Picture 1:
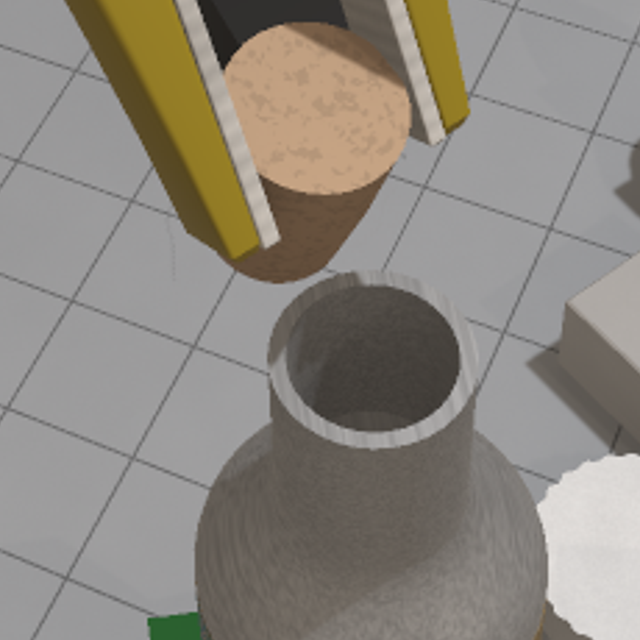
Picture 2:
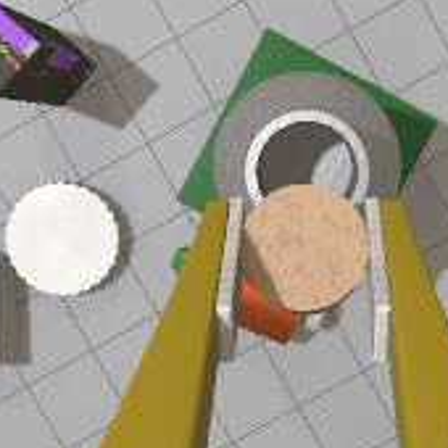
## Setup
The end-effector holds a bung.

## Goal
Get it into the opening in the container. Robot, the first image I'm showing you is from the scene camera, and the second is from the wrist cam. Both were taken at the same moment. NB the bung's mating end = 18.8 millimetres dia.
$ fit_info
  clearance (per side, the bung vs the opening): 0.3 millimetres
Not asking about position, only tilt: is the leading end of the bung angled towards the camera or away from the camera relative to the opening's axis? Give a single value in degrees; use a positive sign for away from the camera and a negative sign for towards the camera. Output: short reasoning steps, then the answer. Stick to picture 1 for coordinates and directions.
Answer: Leading end at (273, 217)
20 mm back along its center line: (303, 136)
If it were straight, that would be at (268, 104)
The difference has a component of 28.7 px towards the camera
At about 7.36 px/mm, that's 28.7 / 7.36 = 3.9 mm
Its back end leans asin(3.9 / 20) = 11° that way, so its leading end points away from the camera
So: 11
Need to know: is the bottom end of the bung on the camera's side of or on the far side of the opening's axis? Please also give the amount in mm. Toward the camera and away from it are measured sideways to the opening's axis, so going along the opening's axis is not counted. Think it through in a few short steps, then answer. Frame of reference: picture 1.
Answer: Leading end at (273, 217), opening at (372, 356)
Gap along the axis ≈ 7.2 mm
Pushed straight in, it lands at (275, 254)
Its miss has a component of 102.4 px away from the camera
Scale that way ≈ 7.38 px/mm
Offset = 102.4 / 7.38 = 13.9 mm
So: Far side, 13.9 mm
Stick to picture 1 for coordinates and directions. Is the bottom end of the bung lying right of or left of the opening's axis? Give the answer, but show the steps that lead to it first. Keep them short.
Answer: Leading end at (273, 217), opening at (372, 356)
Gap along the axis ≈ 7.2 mm
Pushed straight in, it lands at (275, 254)
Its miss has a component of 95.7 px left
Scale that way ≈ 8.87 px/mm
Offset = 95.7 / 8.87 = 10.8 mm
So: Left
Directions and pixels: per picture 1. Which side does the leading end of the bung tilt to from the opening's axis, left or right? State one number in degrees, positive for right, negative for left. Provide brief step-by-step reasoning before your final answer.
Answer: Leading end at (273, 217)
20 mm back along its center line: (303, 136)
If it were straight, that would be at (268, 104)
The difference has a component of 34.8 px right
At about 9.49 px/mm, that's 34.8 / 9.49 = 3.7 mm
Its back end leans asin(3.7 / 20) = 11° that way, so its leading end points left
So: -11
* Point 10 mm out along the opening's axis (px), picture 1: (373, 305)
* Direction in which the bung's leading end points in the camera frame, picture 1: [-0.12, 0.51, 0.85]
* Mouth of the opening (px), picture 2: (307, 172)
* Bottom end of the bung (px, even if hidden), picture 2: (308, 270)
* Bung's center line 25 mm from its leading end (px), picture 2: (304, 248)
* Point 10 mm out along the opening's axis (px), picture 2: (307, 174)
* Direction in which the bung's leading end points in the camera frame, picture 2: [0.02, 0.19, 0.98]
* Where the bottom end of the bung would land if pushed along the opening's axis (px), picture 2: (308, 265)
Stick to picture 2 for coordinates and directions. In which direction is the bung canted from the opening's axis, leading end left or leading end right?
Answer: Right
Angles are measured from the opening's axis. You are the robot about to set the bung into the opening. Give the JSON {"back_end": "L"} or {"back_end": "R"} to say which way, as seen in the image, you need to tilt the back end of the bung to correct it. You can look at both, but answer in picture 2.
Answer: {"back_end": "R"}
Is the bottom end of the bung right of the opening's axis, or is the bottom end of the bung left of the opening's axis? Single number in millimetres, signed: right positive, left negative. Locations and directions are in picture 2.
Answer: 0.3
